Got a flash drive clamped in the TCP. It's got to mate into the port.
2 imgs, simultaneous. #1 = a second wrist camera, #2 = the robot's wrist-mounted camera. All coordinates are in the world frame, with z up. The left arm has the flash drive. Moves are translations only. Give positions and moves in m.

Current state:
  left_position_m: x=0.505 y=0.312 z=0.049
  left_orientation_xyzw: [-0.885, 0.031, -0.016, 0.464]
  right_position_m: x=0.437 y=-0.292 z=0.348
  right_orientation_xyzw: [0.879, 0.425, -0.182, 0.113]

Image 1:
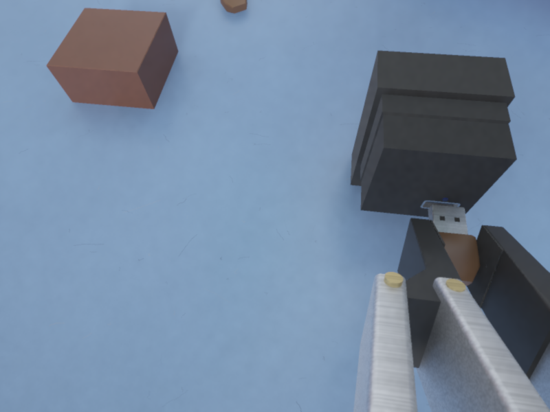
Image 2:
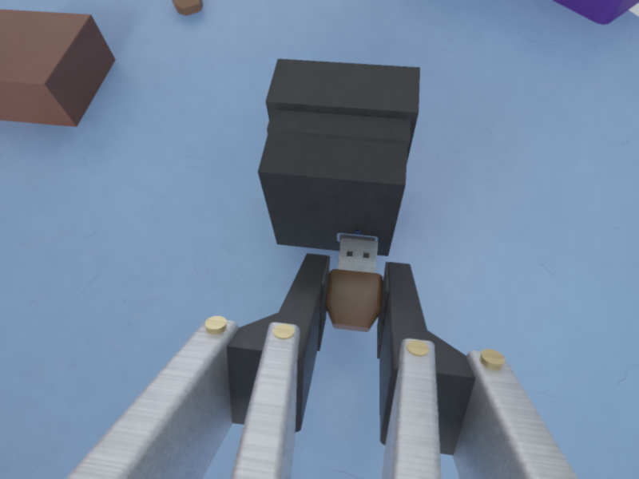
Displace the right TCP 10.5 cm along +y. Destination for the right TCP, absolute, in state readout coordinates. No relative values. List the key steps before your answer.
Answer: Now at x=0.437 y=-0.292 z=0.348
Move by x=0.000 y=0.105 z=0.000
x: 0.437 + 0.000 = 0.437
y: -0.292 + 0.105 = -0.187
z: 0.348 + 0.000 = 0.348
So: x=0.437 y=-0.187 z=0.348
